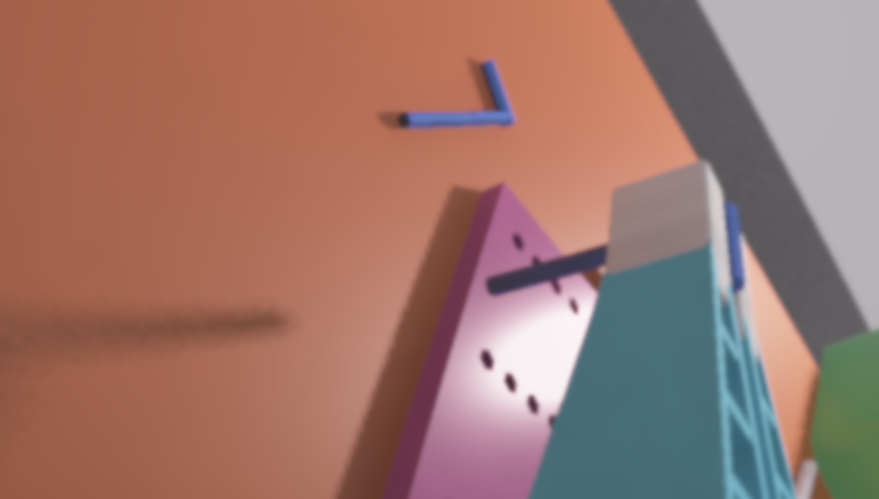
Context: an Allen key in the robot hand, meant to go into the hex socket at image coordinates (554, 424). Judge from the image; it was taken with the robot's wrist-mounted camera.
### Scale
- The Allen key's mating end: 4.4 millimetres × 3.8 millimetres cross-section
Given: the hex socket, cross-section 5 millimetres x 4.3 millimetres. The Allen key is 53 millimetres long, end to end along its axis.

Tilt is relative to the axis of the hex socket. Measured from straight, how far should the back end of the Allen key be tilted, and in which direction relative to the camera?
6.6°, toward the camera
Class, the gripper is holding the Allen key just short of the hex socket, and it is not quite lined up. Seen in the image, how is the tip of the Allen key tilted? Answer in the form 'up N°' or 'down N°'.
up 3.2°
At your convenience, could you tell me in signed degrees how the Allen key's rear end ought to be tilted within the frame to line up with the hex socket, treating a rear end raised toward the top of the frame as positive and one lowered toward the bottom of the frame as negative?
+3.2°
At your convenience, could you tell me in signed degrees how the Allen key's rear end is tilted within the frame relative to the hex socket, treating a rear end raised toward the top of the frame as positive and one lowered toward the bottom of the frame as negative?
-3.2°
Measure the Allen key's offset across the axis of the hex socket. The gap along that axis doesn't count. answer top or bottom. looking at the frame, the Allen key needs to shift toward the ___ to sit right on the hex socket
bottom
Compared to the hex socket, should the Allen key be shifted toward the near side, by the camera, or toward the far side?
Toward the far side, 27 mm.
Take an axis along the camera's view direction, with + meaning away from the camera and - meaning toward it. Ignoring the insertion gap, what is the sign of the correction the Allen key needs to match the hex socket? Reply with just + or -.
+
